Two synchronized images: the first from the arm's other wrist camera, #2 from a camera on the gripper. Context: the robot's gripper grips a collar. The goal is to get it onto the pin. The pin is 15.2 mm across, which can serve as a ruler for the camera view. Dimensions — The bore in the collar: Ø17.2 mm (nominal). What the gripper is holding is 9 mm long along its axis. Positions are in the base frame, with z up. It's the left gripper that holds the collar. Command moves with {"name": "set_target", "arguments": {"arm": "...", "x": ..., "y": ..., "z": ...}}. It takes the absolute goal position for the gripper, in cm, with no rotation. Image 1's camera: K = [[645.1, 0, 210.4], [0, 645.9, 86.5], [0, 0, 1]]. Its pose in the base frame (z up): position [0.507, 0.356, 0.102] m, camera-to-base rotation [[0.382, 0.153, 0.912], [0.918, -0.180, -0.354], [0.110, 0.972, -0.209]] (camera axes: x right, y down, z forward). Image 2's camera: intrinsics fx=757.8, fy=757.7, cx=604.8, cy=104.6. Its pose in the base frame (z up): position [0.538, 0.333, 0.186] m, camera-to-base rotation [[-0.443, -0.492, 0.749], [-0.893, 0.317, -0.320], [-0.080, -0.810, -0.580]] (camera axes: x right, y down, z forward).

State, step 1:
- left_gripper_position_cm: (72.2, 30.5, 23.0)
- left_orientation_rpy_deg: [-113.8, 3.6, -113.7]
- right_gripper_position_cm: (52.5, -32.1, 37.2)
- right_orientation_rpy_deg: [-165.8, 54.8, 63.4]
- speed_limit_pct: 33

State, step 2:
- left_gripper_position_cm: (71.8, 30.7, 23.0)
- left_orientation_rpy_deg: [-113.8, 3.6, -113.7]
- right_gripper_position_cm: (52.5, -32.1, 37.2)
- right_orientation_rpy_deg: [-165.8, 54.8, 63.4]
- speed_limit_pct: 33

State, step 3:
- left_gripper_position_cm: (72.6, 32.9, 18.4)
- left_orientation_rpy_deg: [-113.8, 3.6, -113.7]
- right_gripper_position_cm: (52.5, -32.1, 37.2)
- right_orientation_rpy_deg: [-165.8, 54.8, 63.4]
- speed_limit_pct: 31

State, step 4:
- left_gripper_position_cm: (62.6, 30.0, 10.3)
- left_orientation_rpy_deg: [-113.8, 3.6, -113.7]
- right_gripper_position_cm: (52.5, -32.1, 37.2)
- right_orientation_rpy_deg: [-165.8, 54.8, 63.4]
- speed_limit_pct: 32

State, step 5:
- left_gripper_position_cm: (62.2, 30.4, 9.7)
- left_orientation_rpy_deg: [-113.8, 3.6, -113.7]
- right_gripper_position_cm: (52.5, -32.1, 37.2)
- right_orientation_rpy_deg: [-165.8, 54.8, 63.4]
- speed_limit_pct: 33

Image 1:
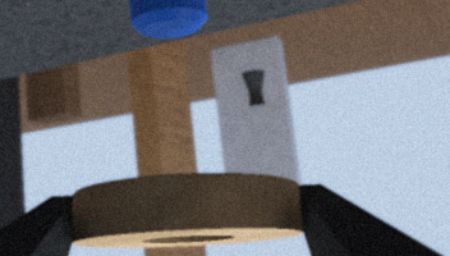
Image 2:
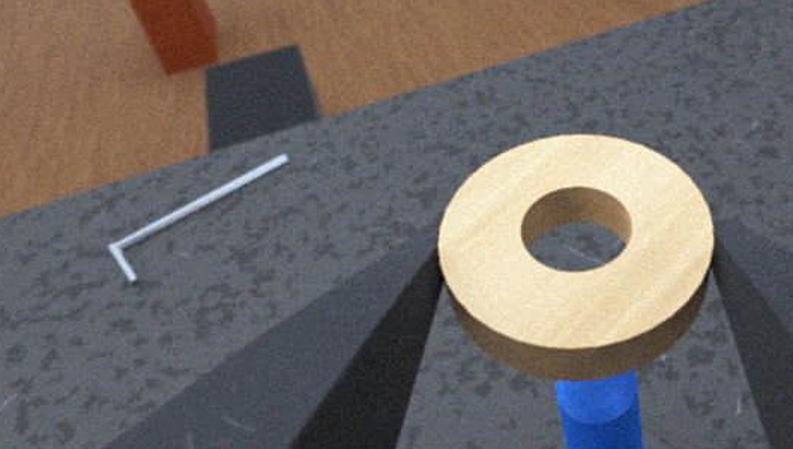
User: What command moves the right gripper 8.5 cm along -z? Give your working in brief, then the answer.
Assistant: Now at (52.5, -32.1, 37.2)
Move by (0.0, 0.0, -8.5)
x: 52.5 + 0.0 = 52.5
y: -32.1 + 0.0 = -32.1
z: 37.2 - 8.5 = 28.7
Final answer: {"name": "set_target", "arguments": {"arm": "right", "x": 52.5, "y": -32.1, "z": 28.7}}

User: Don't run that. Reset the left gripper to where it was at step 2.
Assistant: {"name": "set_target", "arguments": {"arm": "left", "x": 71.8, "y": 30.7, "z": 23.0}}
